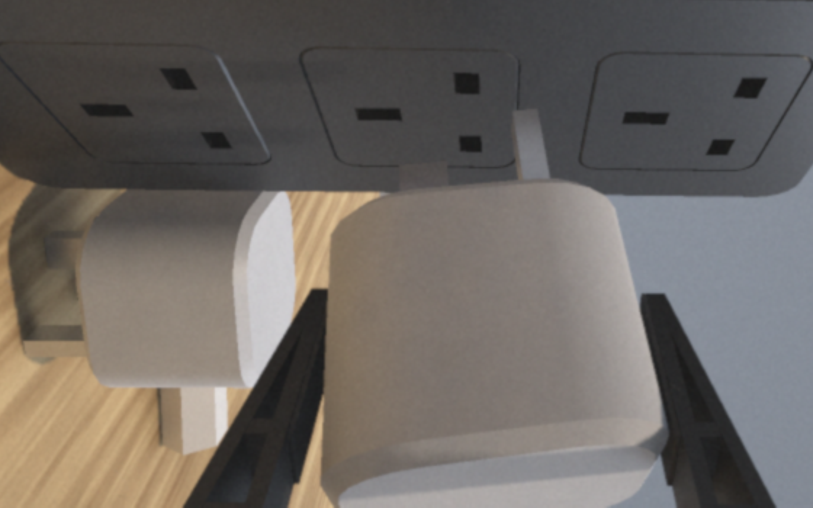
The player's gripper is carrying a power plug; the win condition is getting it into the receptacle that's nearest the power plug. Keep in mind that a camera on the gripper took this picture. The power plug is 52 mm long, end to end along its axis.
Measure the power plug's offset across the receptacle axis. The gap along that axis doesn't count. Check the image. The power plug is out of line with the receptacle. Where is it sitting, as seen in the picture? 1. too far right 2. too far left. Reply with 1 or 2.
1
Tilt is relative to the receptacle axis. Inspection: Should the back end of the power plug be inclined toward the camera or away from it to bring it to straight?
The back end should be inclined 8.1° away from the camera.
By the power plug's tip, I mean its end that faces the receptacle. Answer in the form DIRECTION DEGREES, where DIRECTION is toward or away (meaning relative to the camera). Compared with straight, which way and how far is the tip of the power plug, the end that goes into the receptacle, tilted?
away 8.1
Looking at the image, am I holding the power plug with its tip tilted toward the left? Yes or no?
Yes
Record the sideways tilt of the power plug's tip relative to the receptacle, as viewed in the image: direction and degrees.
Left, 6.5°
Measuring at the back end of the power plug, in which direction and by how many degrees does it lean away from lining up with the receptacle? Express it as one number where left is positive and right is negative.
-6.5°
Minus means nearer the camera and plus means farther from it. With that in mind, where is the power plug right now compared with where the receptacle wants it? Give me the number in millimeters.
-7.0 mm
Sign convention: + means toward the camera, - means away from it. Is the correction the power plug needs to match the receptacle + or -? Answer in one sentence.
The correction is -.
